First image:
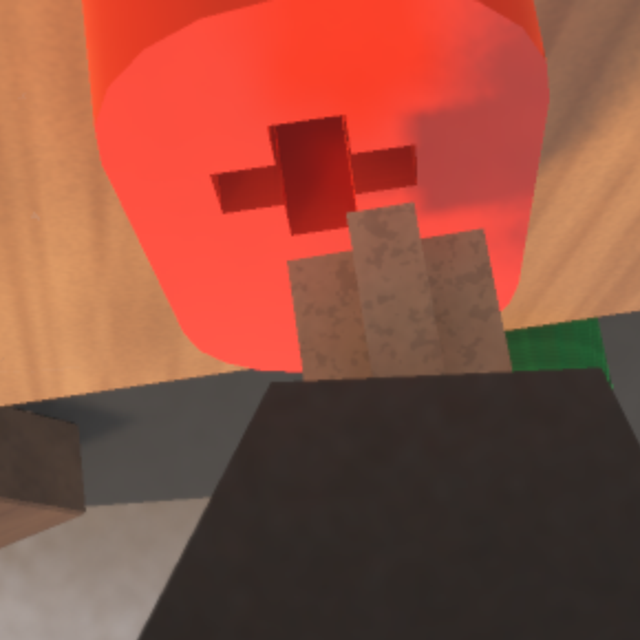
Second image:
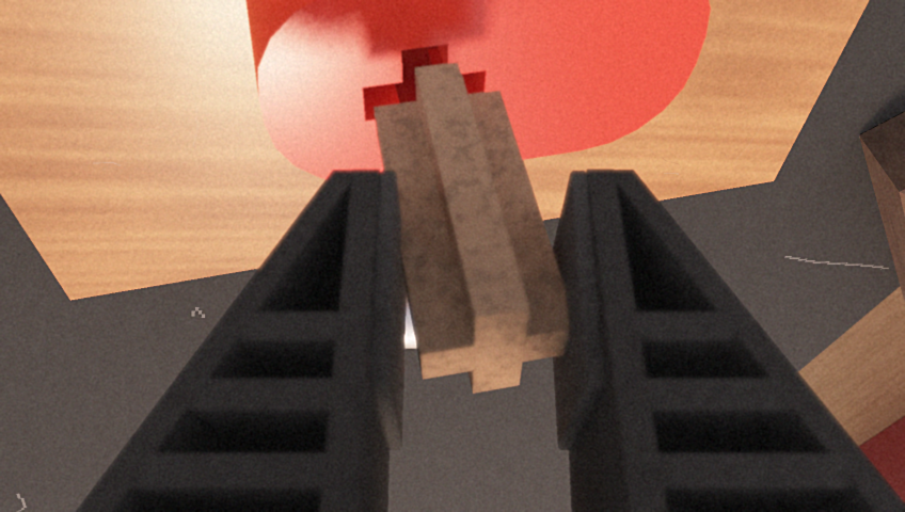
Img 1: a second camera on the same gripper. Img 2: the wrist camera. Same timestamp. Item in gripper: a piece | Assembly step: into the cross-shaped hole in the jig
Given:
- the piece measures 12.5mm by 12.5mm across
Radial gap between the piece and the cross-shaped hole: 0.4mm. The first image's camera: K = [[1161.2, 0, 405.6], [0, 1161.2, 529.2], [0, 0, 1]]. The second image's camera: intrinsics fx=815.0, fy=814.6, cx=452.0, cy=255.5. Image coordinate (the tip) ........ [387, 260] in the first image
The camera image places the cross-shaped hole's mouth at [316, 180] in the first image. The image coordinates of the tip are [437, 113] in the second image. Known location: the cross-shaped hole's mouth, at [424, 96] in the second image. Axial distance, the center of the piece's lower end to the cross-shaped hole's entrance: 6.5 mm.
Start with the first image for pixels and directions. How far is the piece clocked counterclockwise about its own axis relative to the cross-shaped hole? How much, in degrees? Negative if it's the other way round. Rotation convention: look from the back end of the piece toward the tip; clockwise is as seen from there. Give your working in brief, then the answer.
Across its tip, its midline runs from [291, 276] to [483, 244]
Matched to the cross-shaped hole, that would run from [291, 275] to [483, 246]
So it's rolled about 2° counterclockwise
Final answer: 2

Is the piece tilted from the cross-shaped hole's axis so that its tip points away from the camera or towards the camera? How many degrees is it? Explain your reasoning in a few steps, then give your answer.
Tip at [387, 260]
10 mm back along its center line: [411, 403]
If it were straight, that would be at [411, 405]
The difference has a component of 2.3 px towards the camera
At about 5.75 px/mm, that's 2.3 / 5.75 = 0.4 mm
Its back end leans asin(0.4 / 10) = 2° that way, so its tip points away from the camera
Final answer: 2° away
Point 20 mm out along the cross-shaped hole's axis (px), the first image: [360, 468]
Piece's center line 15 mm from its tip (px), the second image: [468, 232]
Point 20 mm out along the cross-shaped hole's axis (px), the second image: [469, 242]
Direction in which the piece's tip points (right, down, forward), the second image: [-0.19, -0.80, 0.57]
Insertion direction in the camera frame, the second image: [-0.23, -0.79, 0.56]
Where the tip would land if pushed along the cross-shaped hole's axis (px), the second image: [424, 69]
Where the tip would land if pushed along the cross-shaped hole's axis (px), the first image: [372, 171]
